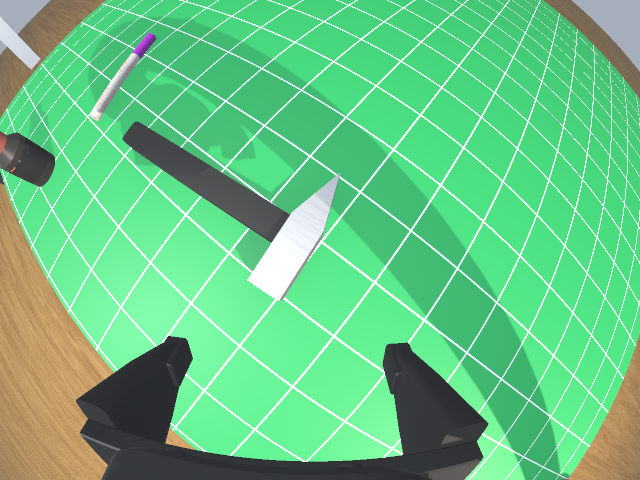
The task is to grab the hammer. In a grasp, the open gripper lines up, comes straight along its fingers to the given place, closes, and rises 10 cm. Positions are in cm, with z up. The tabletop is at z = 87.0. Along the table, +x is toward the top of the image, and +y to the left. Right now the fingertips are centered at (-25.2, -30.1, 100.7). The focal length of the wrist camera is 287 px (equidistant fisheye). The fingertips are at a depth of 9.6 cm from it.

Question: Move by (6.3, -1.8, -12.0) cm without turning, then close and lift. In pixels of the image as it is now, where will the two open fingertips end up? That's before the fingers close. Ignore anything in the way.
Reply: (276, 239) and (367, 240)

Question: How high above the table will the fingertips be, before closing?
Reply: 1.7 cm

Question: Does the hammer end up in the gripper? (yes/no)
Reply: no
